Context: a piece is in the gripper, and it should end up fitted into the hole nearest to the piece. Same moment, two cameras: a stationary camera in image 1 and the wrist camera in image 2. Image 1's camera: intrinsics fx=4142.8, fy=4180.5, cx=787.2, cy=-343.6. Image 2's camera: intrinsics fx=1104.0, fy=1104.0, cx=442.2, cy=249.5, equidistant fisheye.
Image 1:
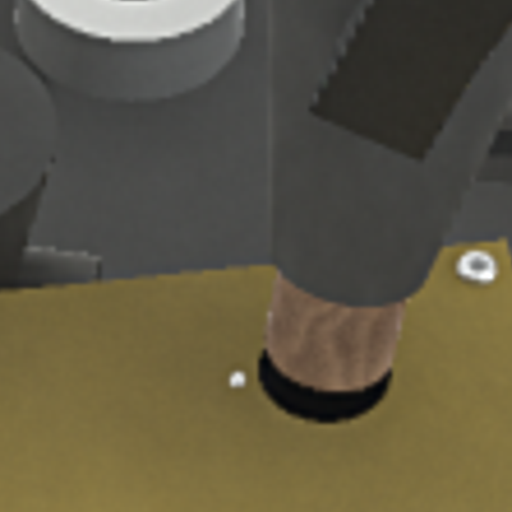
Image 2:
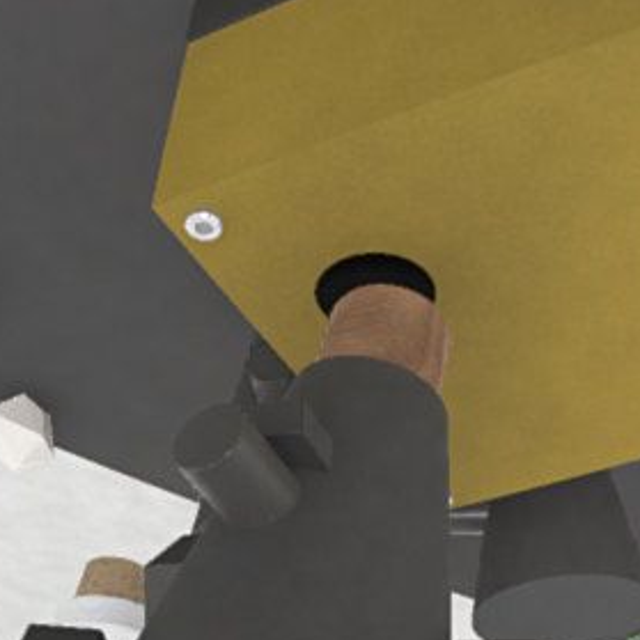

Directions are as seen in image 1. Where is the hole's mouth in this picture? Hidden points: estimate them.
(324, 371)
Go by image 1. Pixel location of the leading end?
(327, 350)
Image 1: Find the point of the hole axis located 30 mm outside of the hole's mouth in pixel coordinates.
(340, 218)
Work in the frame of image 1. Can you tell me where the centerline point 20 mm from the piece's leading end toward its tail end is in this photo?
(354, 231)
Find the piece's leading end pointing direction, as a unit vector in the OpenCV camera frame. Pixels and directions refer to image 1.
[-0.23, 0.87, 0.44]
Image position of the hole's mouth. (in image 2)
(375, 294)
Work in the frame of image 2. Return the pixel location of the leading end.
(391, 326)
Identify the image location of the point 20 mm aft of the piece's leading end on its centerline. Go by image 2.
(362, 433)
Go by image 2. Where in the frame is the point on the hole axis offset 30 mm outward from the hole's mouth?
(375, 462)
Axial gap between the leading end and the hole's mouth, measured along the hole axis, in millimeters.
6.9 mm
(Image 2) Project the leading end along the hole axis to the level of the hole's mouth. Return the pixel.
(391, 291)
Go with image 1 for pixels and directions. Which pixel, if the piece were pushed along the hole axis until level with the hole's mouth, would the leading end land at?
(324, 384)
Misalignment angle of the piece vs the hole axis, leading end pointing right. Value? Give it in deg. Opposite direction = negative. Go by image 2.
+12
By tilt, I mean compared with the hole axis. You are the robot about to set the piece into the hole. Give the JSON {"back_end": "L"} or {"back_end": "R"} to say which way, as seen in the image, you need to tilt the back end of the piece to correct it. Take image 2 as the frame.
{"back_end": "R"}
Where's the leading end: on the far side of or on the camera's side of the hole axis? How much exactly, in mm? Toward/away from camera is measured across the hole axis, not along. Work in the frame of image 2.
0.6 mm to the camera's side
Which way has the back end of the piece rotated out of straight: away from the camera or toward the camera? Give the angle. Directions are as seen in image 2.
Toward the camera, 3°
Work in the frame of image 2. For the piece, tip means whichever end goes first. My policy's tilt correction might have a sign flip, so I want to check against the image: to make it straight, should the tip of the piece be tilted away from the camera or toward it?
The tip should be tilted toward the camera.
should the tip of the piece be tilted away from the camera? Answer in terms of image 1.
yes
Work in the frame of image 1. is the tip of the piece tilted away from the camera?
no
